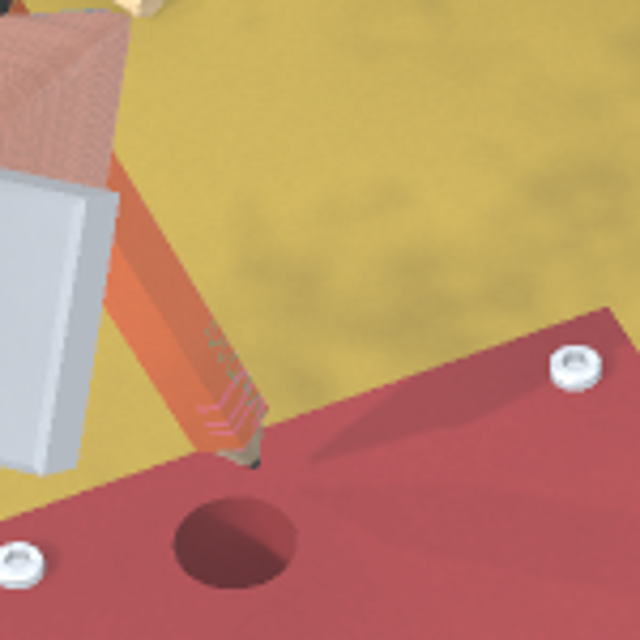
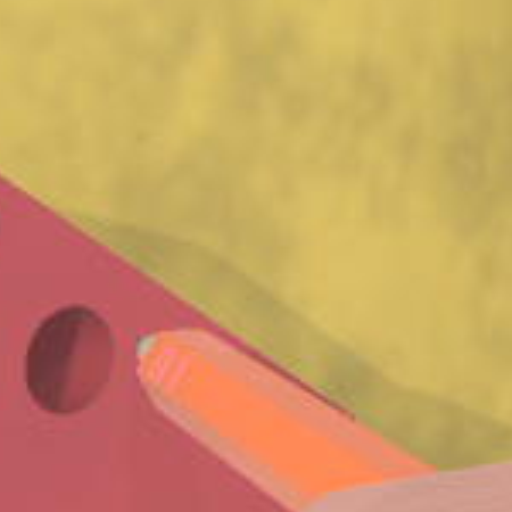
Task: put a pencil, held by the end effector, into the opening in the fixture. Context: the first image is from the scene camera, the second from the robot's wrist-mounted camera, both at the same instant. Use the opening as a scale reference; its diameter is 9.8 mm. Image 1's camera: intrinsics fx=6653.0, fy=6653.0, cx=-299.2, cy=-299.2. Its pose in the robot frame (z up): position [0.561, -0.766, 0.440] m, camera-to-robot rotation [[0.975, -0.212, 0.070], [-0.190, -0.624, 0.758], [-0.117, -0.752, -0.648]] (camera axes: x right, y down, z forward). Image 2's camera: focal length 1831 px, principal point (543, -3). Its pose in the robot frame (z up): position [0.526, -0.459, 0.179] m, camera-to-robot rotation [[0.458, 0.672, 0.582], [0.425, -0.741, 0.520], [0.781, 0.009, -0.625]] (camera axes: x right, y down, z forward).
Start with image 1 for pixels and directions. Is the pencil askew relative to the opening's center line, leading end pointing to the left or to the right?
right
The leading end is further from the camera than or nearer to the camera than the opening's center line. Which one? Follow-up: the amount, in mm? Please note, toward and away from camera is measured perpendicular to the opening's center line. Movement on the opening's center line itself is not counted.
4.9 mm further
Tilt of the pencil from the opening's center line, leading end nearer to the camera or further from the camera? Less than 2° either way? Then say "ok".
further
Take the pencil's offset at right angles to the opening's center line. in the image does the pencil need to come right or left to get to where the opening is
left
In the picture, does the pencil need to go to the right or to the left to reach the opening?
It needs to go to the left.
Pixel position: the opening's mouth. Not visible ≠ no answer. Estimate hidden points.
(235, 542)
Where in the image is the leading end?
(254, 464)
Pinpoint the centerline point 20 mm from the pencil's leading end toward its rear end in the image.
(193, 366)
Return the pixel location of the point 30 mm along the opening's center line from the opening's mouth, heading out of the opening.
(209, 279)
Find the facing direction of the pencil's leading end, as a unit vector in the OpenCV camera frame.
[0.30, 0.47, 0.83]
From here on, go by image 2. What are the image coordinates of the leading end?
(140, 342)
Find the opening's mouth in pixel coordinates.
(70, 359)
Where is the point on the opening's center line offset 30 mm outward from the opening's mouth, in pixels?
(300, 409)
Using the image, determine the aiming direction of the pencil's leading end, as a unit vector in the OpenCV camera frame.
[-0.49, -0.04, 0.87]
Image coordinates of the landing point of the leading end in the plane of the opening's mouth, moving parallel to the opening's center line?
(116, 337)
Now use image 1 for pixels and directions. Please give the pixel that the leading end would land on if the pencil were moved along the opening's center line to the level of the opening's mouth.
(257, 494)
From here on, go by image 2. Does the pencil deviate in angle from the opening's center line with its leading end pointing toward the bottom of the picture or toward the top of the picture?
up
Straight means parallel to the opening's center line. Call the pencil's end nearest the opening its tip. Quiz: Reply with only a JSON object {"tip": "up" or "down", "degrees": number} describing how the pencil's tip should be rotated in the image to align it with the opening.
{"tip": "down", "degrees": 8}
